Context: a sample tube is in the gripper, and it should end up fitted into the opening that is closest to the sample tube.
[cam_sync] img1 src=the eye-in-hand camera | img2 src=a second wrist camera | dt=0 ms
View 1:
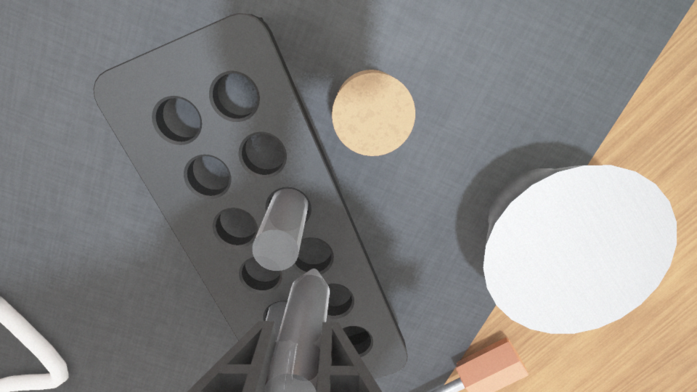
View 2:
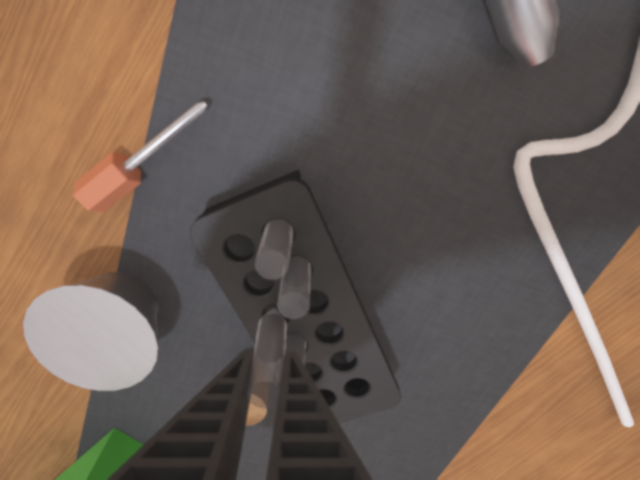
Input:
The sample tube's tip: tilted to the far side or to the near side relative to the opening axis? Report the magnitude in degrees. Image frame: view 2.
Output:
Far side, 1 degree
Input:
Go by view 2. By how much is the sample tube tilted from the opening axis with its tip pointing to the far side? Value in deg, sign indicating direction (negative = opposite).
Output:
1
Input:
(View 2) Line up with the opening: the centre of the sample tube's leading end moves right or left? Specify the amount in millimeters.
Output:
Right, 1.6 mm
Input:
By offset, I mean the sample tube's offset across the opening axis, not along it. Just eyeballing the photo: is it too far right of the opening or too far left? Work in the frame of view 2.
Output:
It's too far left.
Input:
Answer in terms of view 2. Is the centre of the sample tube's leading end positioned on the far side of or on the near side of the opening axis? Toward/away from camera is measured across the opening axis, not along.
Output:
Near side
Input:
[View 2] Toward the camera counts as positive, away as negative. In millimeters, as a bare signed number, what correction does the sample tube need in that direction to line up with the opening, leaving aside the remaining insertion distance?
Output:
-4.3
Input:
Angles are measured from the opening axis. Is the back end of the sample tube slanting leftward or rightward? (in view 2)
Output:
It slants rightward.
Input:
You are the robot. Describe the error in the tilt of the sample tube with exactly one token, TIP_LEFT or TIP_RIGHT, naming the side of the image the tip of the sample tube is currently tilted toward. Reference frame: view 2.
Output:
TIP_LEFT
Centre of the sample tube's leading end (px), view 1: [313, 272]
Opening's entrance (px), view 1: [311, 257]
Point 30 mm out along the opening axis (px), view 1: [304, 311]
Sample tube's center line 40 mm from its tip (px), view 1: [297, 359]
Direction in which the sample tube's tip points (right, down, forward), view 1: [0.03, -0.38, 0.93]
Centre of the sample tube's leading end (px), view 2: [274, 311]
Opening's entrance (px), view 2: [276, 316]
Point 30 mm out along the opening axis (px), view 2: [269, 360]
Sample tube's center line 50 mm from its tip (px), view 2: [265, 392]
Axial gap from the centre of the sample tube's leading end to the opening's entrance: 2.3 mm
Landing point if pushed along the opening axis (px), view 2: [274, 308]
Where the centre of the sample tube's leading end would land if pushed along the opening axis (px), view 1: [314, 269]
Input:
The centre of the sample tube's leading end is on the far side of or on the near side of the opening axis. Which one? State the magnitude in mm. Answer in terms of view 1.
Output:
Far side, 4.4 mm
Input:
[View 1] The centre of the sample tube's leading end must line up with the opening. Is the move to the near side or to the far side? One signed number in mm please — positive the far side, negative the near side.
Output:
-4.4
